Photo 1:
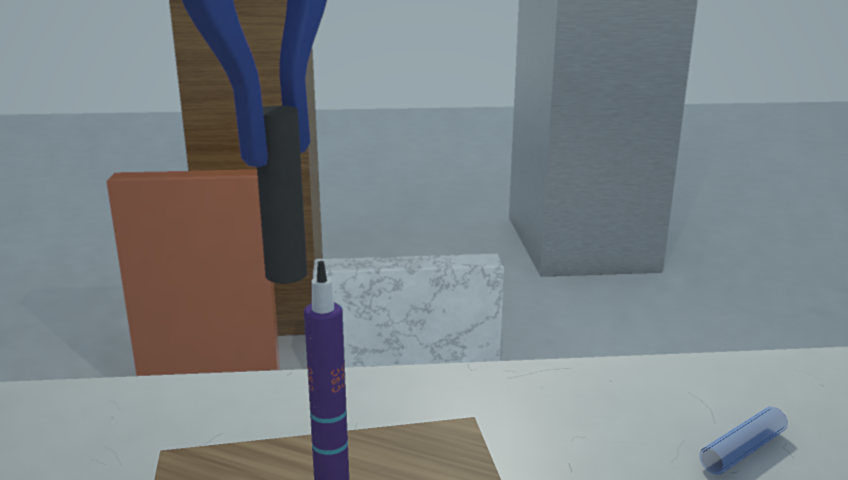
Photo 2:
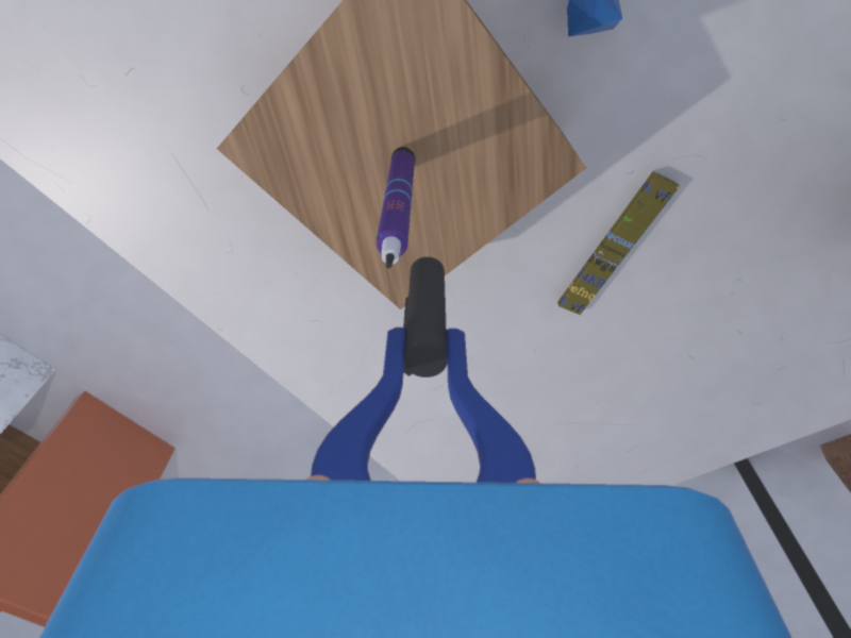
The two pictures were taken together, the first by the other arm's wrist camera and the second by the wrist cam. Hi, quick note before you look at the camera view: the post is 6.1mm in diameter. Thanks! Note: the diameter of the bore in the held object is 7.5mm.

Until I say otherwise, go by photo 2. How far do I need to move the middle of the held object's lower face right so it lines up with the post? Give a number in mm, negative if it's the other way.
-12.2
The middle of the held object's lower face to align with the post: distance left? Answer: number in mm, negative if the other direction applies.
12.2
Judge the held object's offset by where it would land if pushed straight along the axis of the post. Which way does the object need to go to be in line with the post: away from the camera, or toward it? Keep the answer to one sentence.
It needs to go toward the camera.
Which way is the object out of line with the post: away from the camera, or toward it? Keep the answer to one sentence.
It is out of line away from the camera.
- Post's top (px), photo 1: [320, 261]
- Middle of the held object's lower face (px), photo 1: [286, 275]
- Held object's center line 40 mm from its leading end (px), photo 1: [276, 124]
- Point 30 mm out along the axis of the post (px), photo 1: [315, 154]
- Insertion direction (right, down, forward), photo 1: [0.00, 0.93, 0.37]
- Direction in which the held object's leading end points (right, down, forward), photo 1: [0.00, 0.93, 0.37]
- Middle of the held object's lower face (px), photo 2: [427, 271]
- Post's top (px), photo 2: [388, 266]
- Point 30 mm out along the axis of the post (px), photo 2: [381, 322]
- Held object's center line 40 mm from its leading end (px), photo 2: [425, 352]
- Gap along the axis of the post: 0.1 mm
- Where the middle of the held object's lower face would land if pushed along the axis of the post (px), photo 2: [427, 271]
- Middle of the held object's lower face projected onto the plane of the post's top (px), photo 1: [286, 276]
